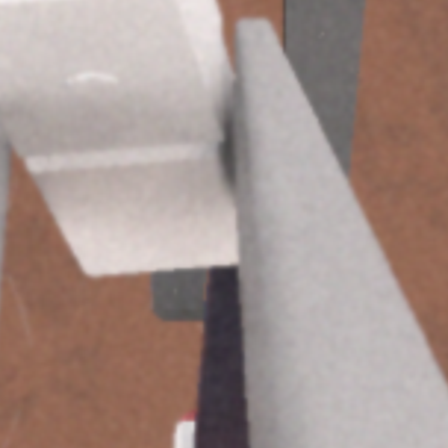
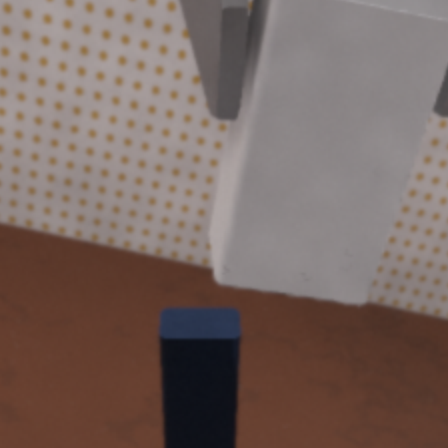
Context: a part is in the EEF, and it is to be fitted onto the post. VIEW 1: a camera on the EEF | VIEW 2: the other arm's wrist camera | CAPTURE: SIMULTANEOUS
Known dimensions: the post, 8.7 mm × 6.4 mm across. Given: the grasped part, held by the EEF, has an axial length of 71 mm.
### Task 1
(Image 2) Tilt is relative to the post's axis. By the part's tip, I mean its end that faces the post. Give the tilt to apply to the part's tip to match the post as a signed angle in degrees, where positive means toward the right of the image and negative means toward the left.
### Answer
+10°

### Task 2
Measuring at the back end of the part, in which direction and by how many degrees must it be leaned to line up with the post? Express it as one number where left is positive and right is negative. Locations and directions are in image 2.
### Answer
+10°

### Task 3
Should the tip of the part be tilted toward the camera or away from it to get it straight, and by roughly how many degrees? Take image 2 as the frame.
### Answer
Away from the camera, 4°

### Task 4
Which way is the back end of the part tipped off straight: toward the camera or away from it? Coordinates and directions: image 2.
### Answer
The back end is tipped away from the camera.

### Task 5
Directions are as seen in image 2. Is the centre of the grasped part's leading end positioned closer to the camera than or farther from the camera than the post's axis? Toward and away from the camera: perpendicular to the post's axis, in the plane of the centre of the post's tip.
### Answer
farther

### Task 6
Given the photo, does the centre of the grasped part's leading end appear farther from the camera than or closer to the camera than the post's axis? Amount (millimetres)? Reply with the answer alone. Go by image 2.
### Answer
3 mm farther

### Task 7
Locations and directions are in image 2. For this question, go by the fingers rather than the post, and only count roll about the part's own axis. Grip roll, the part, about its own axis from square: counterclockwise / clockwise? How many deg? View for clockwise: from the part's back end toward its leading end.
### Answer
0°

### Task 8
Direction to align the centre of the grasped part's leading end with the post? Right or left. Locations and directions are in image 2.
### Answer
left

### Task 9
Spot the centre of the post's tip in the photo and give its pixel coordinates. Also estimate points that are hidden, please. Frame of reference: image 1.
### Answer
(261, 203)

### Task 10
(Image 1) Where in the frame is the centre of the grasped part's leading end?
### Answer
(168, 199)

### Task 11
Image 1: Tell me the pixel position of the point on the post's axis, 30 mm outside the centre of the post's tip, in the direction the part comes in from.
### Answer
(281, 51)

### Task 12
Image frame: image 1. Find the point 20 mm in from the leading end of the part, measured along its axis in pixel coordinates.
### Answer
(131, 111)

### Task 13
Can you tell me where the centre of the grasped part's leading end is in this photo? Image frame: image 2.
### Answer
(283, 268)

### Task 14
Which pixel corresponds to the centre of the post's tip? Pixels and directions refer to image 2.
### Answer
(199, 322)

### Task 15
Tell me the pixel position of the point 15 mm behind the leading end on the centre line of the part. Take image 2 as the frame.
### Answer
(323, 117)

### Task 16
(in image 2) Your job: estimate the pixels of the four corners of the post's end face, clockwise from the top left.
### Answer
(160, 307), (239, 307), (241, 338), (158, 338)

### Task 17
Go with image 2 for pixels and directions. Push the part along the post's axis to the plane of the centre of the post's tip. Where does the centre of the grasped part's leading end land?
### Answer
(280, 312)

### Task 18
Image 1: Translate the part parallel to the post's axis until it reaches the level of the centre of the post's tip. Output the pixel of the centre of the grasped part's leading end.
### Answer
(167, 223)

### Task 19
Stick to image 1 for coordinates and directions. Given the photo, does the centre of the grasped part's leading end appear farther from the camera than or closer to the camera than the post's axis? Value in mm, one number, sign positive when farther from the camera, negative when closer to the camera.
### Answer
-3

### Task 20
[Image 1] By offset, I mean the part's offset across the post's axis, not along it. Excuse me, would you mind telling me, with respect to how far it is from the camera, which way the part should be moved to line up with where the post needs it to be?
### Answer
Farther from the camera
